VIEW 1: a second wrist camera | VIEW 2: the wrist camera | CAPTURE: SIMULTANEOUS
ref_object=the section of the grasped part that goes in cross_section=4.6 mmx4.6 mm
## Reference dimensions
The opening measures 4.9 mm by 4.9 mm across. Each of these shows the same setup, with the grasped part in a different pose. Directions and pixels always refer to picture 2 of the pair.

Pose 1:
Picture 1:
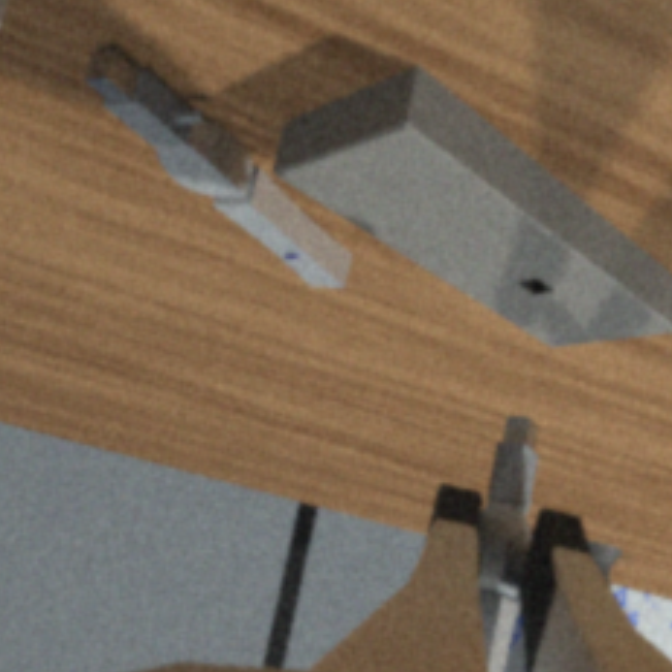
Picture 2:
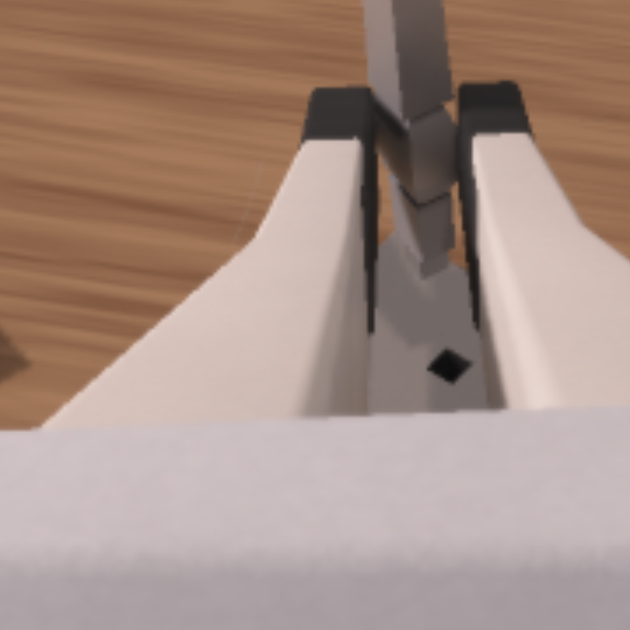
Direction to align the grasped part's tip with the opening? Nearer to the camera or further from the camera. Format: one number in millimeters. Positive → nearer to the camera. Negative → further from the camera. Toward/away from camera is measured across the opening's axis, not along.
-1

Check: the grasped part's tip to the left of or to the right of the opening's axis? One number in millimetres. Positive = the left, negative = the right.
3

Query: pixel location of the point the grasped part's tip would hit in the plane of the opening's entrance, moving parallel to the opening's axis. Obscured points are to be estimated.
(433, 373)

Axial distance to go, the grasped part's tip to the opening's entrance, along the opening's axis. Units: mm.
26 mm

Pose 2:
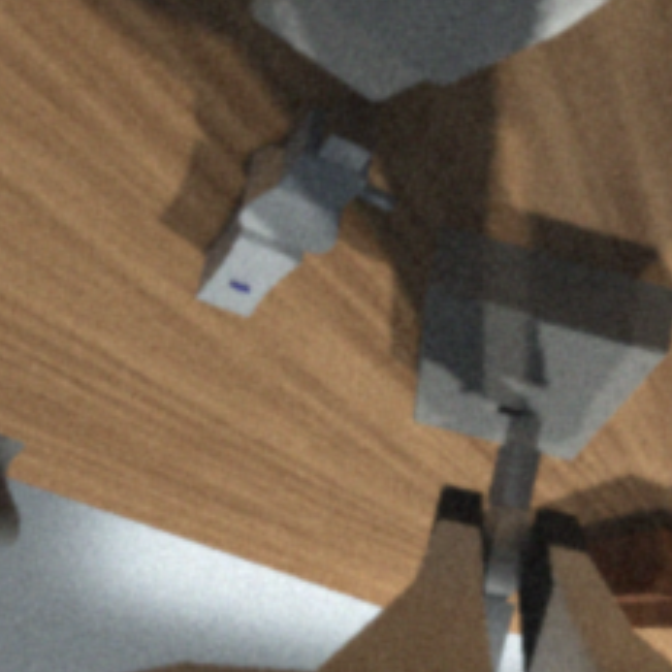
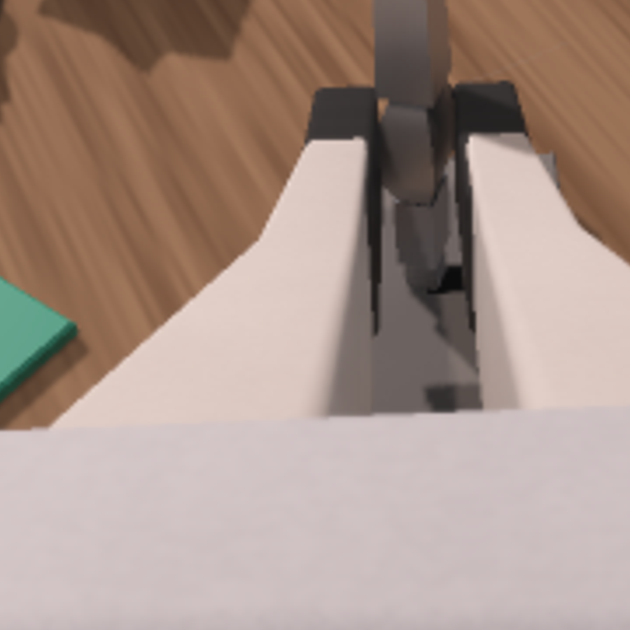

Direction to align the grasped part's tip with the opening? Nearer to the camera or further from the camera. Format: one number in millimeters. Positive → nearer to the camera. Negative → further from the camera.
0

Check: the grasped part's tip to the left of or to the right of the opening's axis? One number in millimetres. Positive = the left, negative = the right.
3

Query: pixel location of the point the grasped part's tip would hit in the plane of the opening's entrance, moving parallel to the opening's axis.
(426, 279)

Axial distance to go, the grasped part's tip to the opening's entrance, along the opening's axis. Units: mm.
0 mm

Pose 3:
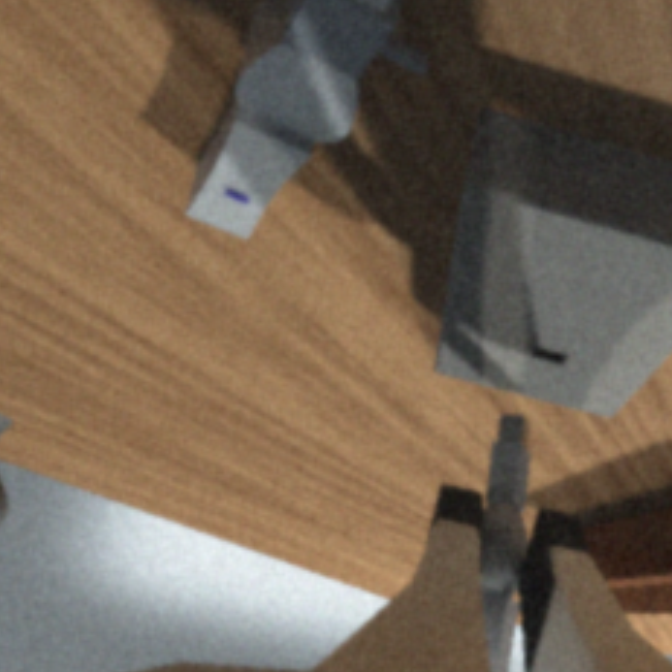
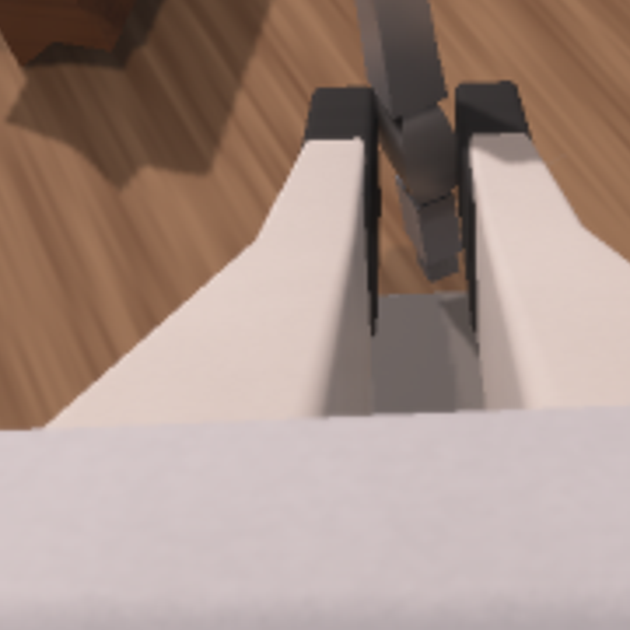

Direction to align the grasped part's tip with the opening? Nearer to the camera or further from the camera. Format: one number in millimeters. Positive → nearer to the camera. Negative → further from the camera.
26

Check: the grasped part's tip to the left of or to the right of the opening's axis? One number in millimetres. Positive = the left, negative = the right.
-1

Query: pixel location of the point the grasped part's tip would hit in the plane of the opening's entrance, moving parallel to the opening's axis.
(438, 286)

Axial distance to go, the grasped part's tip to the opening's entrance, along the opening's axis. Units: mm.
4 mm

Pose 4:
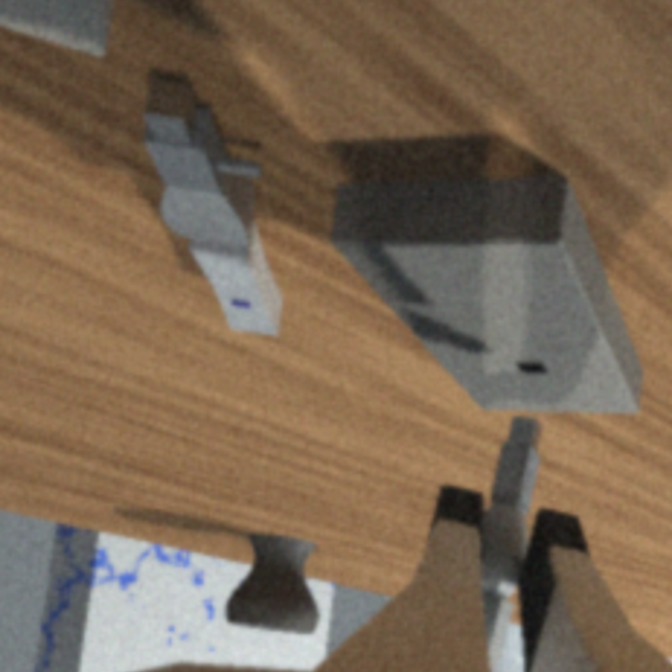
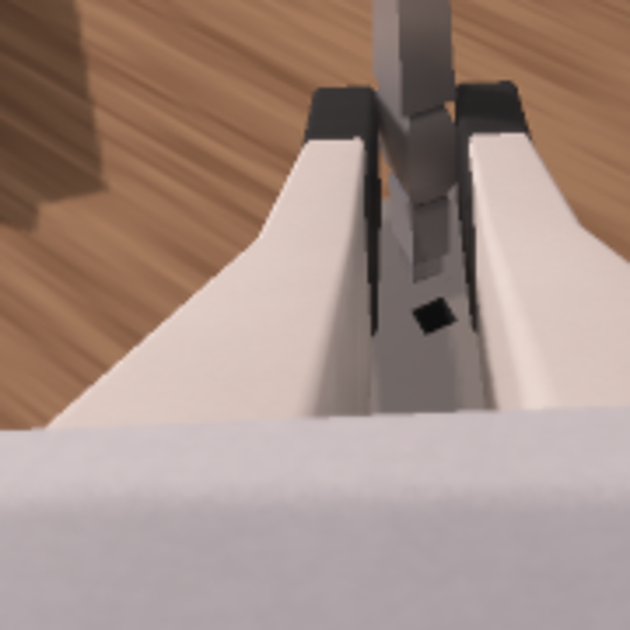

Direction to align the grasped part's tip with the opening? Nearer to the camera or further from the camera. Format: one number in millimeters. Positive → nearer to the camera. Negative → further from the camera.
1

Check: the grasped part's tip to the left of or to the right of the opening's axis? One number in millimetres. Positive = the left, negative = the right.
0

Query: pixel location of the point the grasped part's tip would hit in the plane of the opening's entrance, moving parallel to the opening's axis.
(429, 308)

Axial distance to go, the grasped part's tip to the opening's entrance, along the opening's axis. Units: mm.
10 mm

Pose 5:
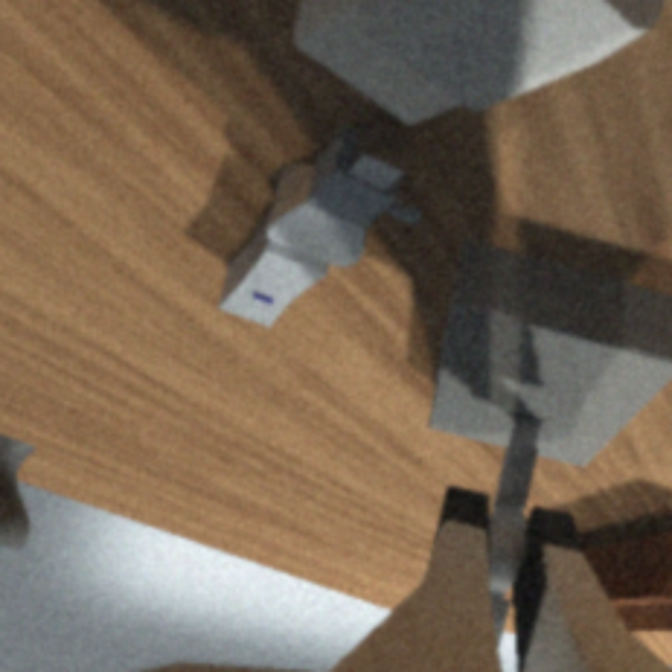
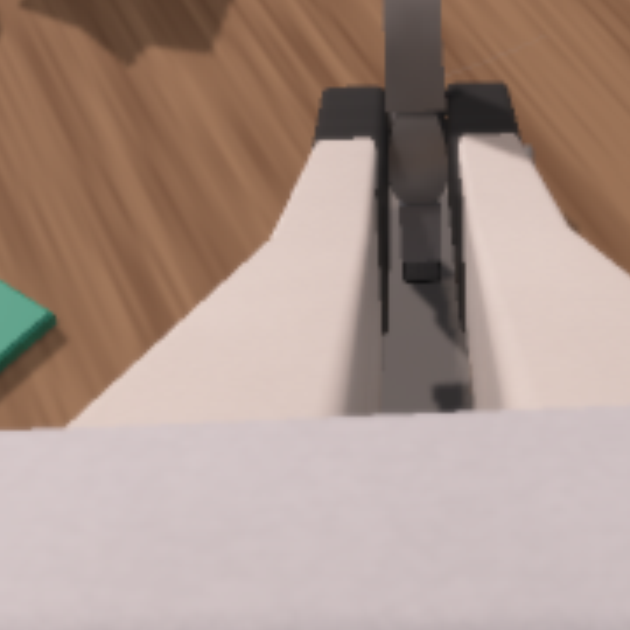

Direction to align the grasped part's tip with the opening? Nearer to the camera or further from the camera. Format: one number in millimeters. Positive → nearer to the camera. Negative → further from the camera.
0

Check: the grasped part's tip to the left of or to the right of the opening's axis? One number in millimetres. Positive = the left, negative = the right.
0

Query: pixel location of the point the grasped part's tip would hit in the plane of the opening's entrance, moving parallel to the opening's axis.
(421, 268)

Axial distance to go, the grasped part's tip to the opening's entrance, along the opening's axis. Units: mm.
0 mm
